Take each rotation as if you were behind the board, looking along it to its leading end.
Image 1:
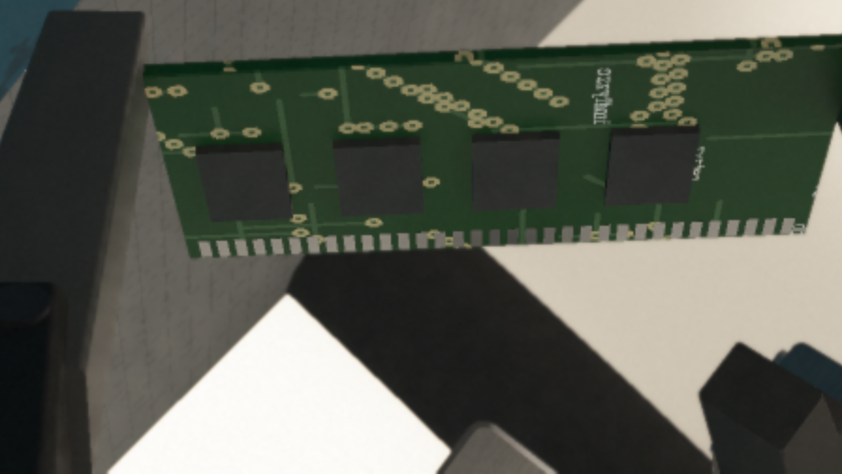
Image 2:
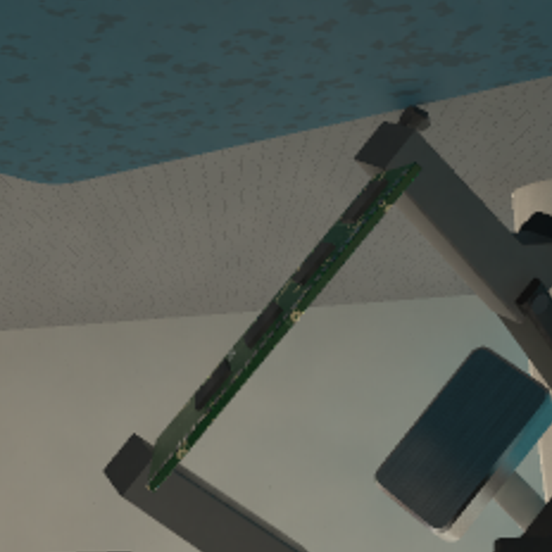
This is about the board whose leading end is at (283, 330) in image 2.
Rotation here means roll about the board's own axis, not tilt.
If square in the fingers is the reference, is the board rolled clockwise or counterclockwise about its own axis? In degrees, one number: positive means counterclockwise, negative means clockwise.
0.3
